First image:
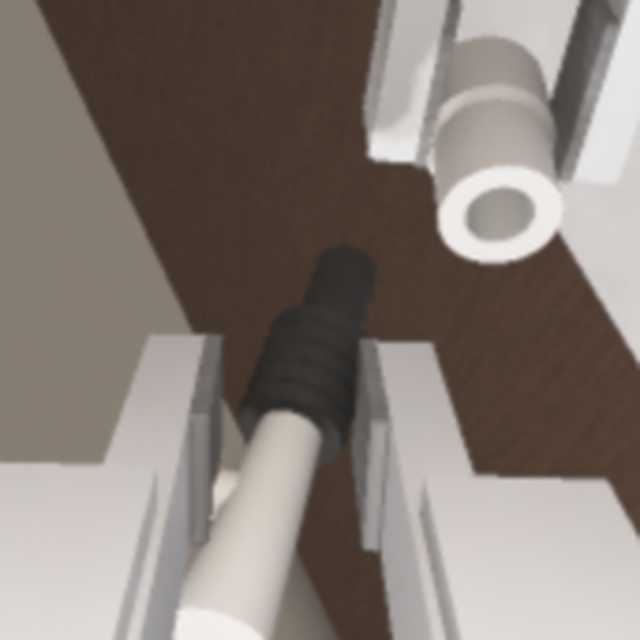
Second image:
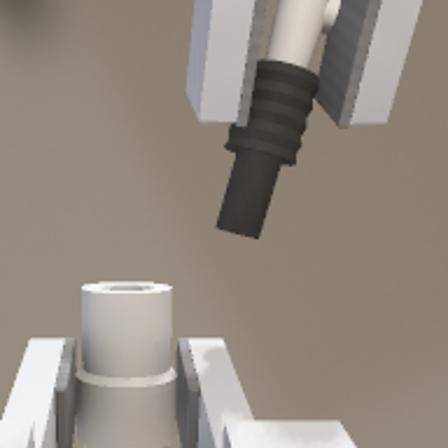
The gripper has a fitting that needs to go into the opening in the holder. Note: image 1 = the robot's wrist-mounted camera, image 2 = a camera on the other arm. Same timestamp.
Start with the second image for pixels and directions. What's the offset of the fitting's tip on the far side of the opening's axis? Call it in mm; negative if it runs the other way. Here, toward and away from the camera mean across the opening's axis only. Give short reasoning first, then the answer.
The second image: tip at (237, 233), opening at (126, 287)
The first image: tip at (348, 269), opening at (500, 216)
Let g be the gap along the axis, d the offset away from the second image's camera, and s the offset to the right in the second image
s ≈ 23.7 mm
In the second image it looks 11.6 mm out along the axis: 0.99 g + 0.12 d - 0.01 s = 11.6
In the first image it looks 3.5 mm out along the axis: 0.66 g + 0.67 d - 0.34 s = 3.5
Solving: g = 11.2 mm, d = 6.2 mm
So: 6.2
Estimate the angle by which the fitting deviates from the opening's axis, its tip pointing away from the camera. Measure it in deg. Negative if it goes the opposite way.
-3
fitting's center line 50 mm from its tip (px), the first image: (255, 530)
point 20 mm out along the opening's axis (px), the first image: (514, 304)
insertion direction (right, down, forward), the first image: [0.01, -0.77, 0.63]
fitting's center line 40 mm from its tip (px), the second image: (293, 40)
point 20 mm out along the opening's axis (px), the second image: (126, 191)
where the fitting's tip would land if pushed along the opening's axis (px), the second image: (234, 284)
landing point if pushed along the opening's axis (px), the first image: (347, 221)
